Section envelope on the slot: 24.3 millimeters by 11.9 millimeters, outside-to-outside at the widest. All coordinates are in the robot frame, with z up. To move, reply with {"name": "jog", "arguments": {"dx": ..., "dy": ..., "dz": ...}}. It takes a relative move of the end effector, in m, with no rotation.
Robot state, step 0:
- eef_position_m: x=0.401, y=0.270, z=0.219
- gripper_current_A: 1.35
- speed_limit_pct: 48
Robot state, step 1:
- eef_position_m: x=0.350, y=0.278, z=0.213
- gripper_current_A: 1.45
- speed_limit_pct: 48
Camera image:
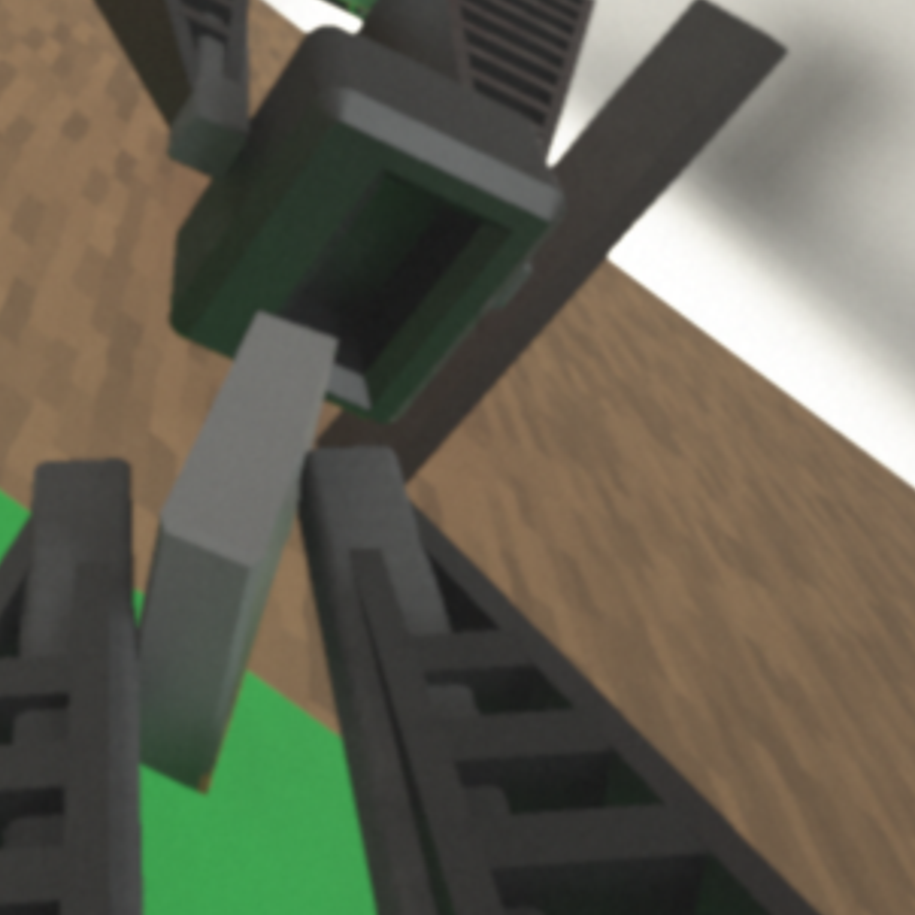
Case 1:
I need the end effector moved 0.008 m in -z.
{"name": "jog", "arguments": {"dx": 0.000, "dy": 0.000, "dz": -0.008}}
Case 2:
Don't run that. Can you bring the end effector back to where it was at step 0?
{"name": "jog", "arguments": {"dx": 0.051, "dy": -0.008, "dz": 0.006}}
